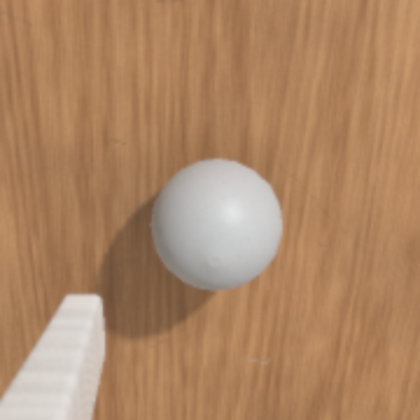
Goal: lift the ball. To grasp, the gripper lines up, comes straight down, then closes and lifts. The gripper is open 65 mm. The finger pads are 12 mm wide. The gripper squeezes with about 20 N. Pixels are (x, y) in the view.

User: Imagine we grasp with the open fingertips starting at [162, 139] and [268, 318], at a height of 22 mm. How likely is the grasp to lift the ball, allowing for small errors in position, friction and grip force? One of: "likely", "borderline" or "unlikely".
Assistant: likely
